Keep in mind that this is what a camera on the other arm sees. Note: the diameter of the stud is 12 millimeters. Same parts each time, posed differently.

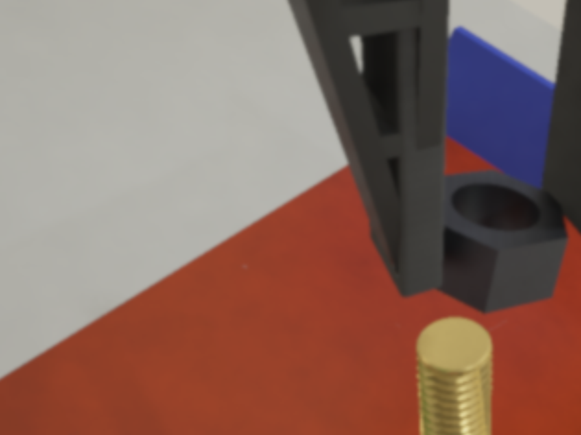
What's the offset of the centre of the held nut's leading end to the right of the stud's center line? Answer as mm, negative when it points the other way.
4
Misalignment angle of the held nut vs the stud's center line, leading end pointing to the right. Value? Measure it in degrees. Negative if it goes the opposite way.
-10
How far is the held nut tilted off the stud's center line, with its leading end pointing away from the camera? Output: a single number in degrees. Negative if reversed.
-4
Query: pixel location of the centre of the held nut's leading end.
(482, 266)
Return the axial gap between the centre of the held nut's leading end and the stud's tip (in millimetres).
16 mm

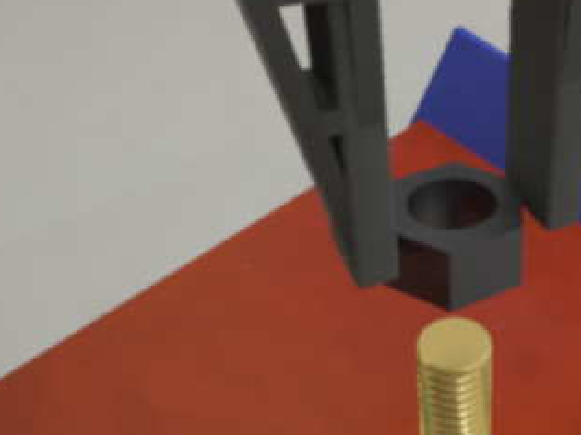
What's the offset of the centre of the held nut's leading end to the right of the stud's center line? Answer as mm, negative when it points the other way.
0
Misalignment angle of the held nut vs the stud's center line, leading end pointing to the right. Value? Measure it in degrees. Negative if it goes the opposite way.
0
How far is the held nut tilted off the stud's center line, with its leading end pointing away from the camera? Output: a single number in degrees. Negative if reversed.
0
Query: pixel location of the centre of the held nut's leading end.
(453, 260)
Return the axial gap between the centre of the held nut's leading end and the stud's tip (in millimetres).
16 mm

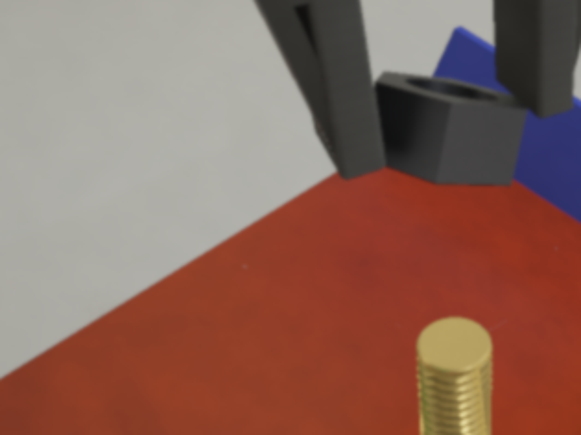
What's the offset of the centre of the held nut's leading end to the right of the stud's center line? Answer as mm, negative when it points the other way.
-2
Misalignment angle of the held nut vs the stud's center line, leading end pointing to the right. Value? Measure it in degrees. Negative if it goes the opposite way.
-12
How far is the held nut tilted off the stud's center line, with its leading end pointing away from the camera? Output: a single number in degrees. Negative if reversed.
-17
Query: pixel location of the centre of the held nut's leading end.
(437, 163)
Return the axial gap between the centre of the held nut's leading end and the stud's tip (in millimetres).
32 mm

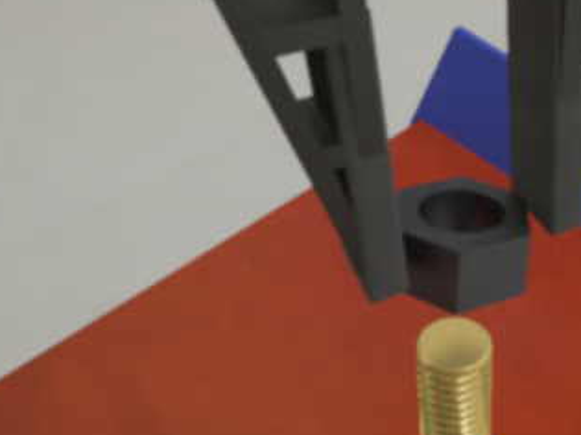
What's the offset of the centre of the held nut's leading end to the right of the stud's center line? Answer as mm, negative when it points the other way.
1
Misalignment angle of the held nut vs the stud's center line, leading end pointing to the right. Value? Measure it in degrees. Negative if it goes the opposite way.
-4
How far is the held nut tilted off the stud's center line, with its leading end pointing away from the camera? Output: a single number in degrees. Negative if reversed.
-5
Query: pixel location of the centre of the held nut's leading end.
(457, 270)
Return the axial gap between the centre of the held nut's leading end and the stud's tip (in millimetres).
13 mm

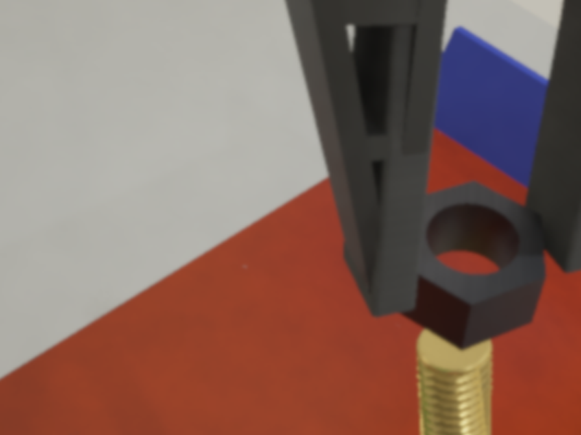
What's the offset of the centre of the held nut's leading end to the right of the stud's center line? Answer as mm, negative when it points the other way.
2
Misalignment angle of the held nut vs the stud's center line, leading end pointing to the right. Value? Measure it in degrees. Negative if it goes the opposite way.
-8
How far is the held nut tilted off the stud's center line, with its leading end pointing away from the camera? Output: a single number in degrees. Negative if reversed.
11
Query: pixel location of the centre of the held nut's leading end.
(463, 285)
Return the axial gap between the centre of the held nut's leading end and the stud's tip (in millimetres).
14 mm

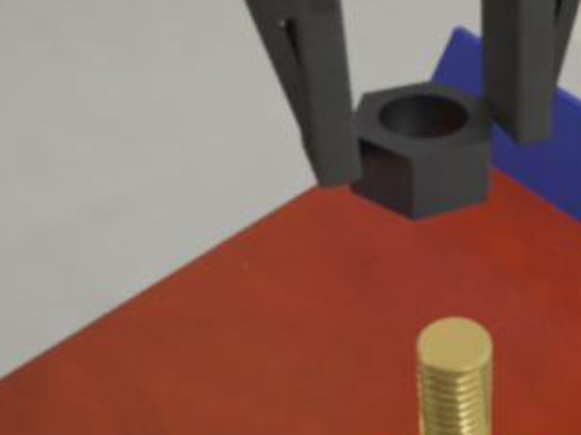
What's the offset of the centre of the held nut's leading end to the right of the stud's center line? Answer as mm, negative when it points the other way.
-4
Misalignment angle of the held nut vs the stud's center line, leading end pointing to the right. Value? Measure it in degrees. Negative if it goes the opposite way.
-2
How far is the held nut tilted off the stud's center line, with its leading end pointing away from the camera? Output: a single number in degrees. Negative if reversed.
2
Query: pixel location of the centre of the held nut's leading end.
(423, 176)
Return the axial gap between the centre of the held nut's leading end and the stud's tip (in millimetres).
27 mm

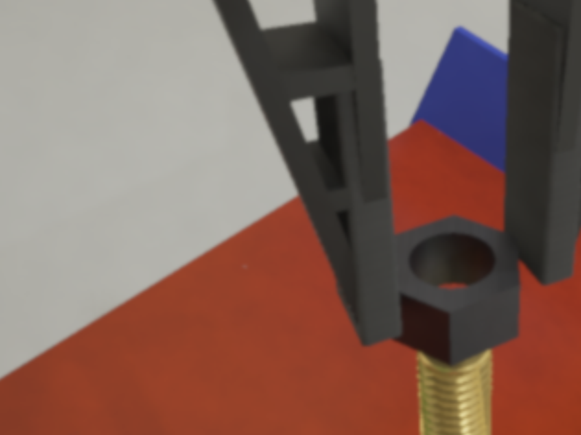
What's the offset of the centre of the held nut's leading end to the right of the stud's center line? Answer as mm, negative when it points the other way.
0
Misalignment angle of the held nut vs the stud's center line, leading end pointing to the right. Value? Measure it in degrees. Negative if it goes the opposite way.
0
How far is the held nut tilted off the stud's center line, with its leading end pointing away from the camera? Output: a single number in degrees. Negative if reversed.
0
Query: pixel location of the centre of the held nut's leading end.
(453, 311)
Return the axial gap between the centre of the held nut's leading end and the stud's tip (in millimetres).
6 mm
